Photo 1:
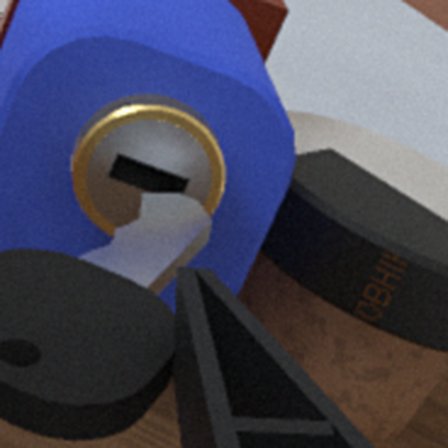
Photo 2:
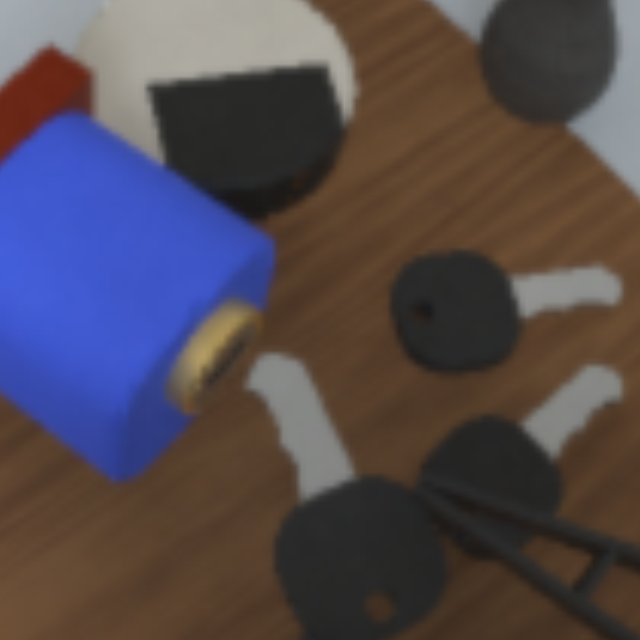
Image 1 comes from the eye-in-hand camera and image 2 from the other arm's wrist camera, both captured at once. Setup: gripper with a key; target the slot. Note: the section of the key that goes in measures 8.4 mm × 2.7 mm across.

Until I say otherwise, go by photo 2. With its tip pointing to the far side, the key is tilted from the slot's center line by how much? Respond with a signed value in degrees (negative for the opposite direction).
3

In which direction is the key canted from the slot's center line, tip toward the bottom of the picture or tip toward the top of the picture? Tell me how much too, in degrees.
28° up

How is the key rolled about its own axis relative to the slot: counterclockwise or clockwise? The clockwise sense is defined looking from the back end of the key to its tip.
Counterclockwise

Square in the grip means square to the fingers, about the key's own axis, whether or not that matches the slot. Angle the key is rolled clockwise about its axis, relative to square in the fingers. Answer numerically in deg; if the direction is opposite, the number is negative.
7

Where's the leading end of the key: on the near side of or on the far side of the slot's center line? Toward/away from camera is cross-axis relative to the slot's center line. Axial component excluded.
Far side

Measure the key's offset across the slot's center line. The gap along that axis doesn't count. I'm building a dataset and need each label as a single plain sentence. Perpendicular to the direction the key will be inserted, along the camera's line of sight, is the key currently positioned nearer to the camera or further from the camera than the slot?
It is positioned further from the camera.
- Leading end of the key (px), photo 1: (185, 207)
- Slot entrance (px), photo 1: (148, 178)
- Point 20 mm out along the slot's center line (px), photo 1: (161, 264)
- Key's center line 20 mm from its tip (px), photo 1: (106, 284)
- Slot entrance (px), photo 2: (225, 364)
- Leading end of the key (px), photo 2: (264, 358)
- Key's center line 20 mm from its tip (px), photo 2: (326, 489)
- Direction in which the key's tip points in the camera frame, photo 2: [-0.37, -0.85, 0.37]
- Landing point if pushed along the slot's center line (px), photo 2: (244, 343)
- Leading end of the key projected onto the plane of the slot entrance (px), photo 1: (183, 193)

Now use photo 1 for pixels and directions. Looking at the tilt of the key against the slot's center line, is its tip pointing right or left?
Right

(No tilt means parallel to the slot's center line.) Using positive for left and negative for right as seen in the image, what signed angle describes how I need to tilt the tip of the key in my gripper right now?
28°
